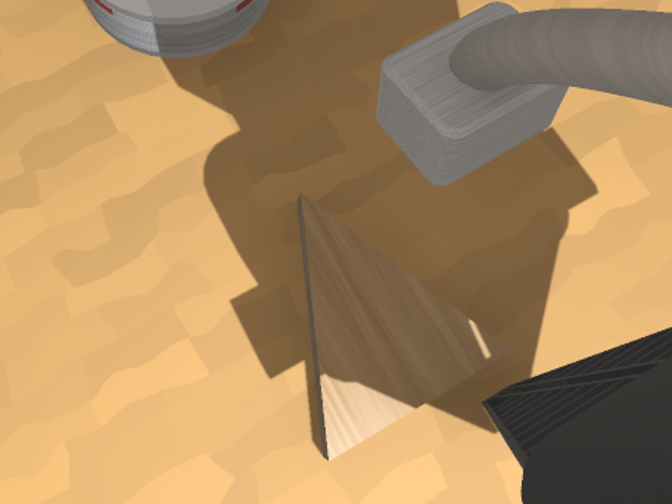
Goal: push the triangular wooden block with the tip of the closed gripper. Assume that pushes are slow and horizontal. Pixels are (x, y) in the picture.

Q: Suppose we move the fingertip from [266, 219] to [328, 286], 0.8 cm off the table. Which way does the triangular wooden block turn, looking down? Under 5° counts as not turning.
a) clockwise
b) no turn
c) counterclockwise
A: a
